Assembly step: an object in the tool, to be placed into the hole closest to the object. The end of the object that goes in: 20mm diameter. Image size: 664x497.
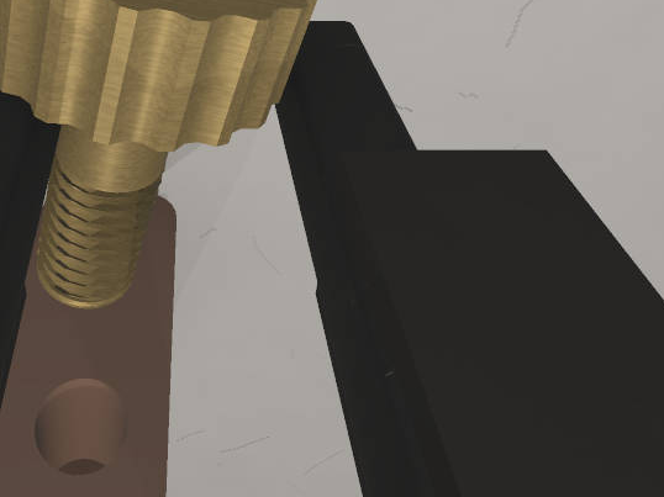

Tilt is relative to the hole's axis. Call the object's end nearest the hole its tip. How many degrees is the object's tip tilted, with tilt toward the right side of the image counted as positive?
-8°
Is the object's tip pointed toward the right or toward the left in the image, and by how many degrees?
Toward the left, 8°
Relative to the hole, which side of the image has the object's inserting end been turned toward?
Left
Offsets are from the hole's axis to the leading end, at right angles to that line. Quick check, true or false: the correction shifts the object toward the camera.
True
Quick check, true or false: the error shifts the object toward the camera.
False
